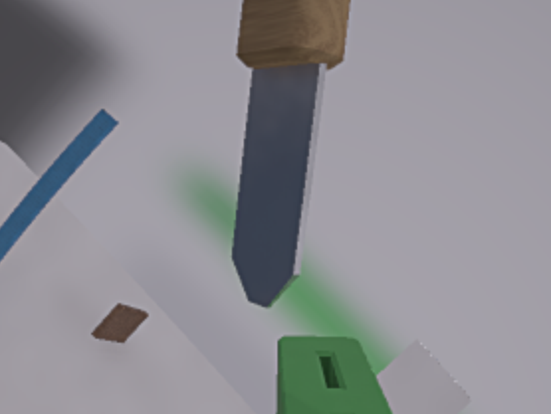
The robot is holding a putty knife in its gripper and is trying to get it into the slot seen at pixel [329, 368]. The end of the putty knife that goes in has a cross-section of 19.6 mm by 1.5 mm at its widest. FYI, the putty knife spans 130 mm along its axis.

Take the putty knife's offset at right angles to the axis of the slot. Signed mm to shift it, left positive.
-14.5 mm
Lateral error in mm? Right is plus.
-14.5 mm
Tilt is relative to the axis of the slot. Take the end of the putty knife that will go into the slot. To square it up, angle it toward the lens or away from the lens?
Away from the lens
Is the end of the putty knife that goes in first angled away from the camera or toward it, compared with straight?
toward
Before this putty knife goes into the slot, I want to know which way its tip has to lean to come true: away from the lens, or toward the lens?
Away from the lens
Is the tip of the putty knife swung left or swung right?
It's swung left.
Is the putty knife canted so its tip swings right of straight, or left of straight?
Left
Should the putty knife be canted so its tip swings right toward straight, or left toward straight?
Right
